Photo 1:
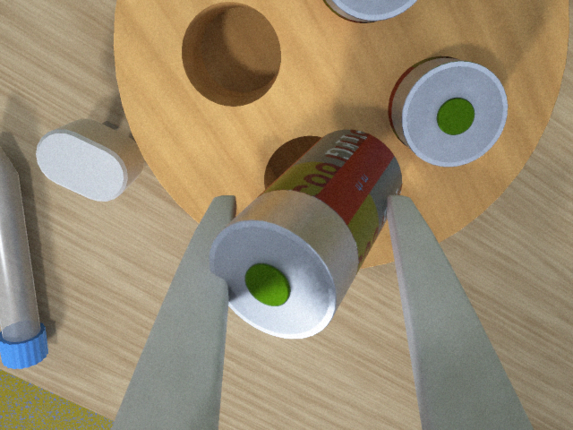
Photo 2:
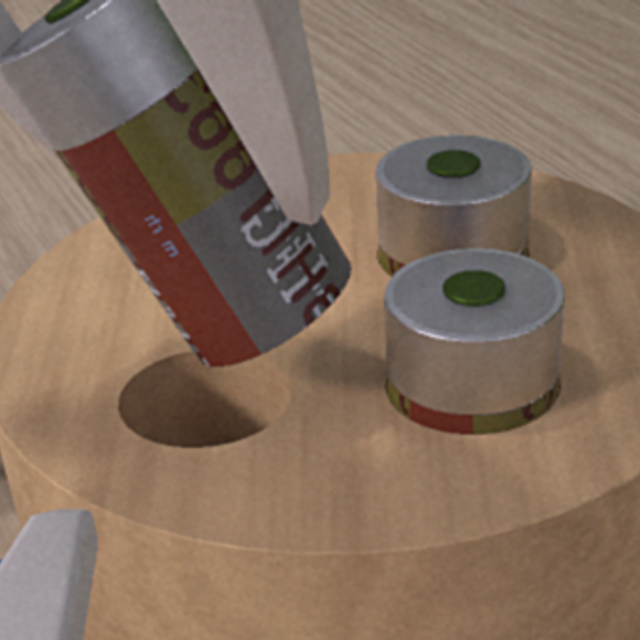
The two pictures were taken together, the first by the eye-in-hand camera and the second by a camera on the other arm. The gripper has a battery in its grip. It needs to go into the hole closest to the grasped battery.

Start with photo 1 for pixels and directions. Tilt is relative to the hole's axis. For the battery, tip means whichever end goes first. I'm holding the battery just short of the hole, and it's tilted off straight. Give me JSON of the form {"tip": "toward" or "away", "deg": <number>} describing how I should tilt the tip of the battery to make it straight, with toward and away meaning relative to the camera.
{"tip": "away", "deg": 2}
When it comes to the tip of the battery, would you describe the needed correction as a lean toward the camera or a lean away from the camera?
Away
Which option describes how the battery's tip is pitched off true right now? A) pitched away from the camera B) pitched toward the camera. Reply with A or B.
B
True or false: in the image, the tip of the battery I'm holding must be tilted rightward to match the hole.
False
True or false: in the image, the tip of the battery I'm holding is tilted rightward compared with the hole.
True
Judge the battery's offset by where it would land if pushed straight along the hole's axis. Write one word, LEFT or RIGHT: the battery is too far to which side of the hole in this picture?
RIGHT
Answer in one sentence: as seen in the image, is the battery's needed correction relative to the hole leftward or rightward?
Its needed correction is leftward.
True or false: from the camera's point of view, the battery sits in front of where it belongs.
True
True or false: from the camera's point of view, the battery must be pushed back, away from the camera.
True
